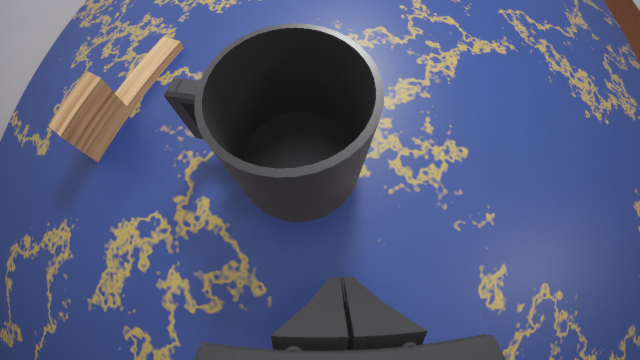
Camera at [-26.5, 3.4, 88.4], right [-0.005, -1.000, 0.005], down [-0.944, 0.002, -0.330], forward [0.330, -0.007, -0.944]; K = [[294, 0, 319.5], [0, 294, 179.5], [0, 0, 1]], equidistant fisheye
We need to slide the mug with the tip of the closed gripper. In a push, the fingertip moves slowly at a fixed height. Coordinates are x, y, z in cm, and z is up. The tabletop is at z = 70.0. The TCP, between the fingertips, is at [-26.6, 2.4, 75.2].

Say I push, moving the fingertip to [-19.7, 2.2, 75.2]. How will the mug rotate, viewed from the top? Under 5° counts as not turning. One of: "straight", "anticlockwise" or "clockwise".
anticlockwise

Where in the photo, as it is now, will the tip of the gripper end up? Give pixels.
[341, 138]

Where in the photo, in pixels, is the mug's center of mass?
[285, 136]

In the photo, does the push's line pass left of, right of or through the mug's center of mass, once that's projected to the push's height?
Right of it
